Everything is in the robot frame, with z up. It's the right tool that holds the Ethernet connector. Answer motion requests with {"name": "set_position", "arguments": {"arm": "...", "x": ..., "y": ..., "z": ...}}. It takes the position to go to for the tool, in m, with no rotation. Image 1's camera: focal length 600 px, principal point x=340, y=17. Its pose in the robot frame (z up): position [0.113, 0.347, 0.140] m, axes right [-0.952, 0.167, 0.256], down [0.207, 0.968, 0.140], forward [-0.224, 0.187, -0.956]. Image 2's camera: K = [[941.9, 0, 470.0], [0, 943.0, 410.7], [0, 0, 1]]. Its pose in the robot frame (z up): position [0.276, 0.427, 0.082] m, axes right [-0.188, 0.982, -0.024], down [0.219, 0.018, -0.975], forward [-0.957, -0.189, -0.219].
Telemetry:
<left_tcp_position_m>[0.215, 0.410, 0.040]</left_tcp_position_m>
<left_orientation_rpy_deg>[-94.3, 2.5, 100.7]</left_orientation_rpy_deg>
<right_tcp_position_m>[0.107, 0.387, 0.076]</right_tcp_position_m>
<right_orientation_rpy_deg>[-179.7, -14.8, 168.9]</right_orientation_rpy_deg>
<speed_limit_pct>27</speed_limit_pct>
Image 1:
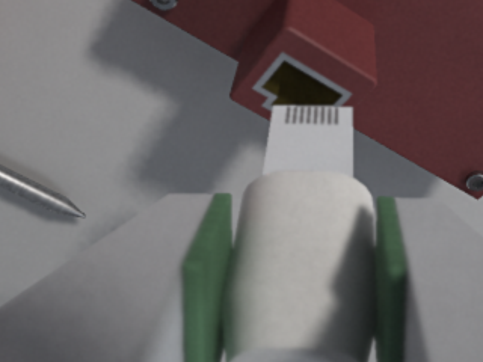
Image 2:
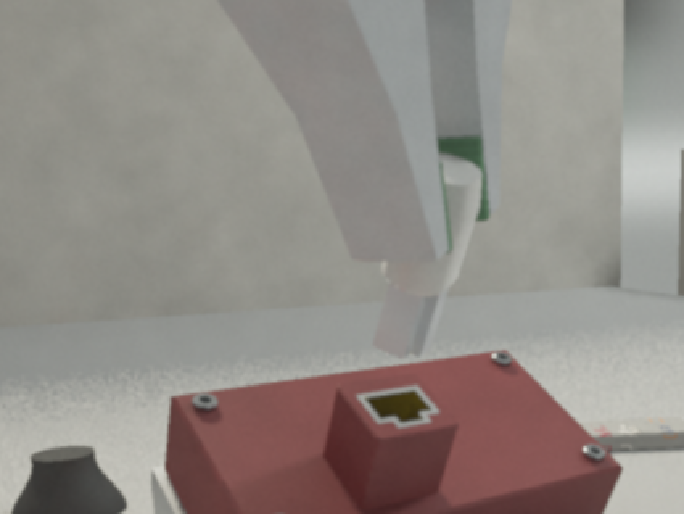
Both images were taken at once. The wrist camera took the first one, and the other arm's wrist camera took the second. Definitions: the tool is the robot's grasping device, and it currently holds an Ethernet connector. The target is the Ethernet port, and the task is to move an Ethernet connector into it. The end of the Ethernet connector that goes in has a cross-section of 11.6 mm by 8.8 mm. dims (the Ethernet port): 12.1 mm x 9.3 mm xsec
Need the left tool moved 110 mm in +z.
{"name": "set_position", "arguments": {"arm": "left", "x": 0.215, "y": 0.410, "z": 0.150}}

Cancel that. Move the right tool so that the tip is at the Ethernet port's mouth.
{"name": "set_position", "arguments": {"arm": "right", "x": 0.106, "y": 0.386, "z": 0.063}}
